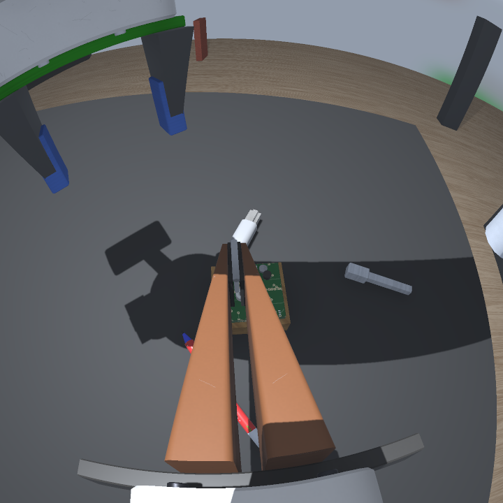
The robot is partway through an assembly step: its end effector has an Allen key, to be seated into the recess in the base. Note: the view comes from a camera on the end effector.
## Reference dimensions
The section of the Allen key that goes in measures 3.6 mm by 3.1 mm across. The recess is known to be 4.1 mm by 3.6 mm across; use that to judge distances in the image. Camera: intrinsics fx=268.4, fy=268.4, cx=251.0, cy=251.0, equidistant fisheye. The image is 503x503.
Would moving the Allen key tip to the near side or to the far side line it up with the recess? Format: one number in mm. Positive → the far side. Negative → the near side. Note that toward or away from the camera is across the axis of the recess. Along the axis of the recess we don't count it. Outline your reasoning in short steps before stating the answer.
Tip at (237, 290), recess at (241, 293)
Gap along the axis ≈ 9.3 mm
Pushed straight in, it lands at (237, 295)
Its miss has a component of 2.5 px to the near side
Scale that way ≈ 1.29 px/mm
Offset = 2.5 / 1.29 = 1.9 mm
So: 1.9
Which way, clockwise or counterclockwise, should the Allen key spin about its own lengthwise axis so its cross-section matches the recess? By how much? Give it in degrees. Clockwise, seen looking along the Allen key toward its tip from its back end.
Can't tell exactly from this view: probably between 16° clockwise and 34° counterclockwise. I'd look again from closer, or from another side.
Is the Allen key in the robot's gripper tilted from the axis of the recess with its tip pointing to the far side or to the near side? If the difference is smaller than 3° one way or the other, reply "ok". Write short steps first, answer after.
If it were straight, the Allen key would be seen about 24° from end-on
It's seen about 24° from end-on
Its back end leans 24 - 24 = 0°
So: ok
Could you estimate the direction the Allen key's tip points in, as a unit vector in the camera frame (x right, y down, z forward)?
[-0.02, 0.53, 0.85]
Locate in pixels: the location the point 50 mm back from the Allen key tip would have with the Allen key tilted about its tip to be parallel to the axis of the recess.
(234, 251)
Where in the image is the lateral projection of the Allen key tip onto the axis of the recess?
(241, 287)
